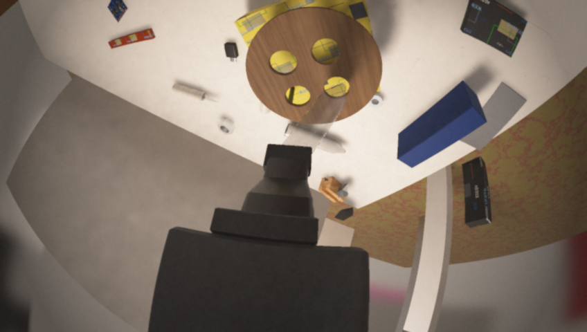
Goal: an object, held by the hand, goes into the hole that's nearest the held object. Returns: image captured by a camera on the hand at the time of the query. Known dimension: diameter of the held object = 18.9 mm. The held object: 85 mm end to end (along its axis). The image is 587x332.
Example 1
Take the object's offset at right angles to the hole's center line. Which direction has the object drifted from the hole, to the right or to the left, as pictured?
It has drifted to the right.
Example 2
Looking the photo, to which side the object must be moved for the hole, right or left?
Left
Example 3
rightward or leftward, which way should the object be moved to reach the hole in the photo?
leftward
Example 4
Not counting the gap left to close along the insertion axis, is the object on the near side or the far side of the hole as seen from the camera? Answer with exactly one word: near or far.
near
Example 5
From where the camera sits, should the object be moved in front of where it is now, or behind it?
behind
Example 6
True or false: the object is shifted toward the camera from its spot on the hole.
True
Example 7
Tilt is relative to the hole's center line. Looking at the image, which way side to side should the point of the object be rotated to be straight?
Left
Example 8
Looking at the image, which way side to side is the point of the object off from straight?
Right
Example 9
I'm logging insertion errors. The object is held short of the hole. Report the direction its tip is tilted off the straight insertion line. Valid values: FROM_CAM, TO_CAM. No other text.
TO_CAM
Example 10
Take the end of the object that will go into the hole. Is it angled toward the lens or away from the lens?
Toward the lens
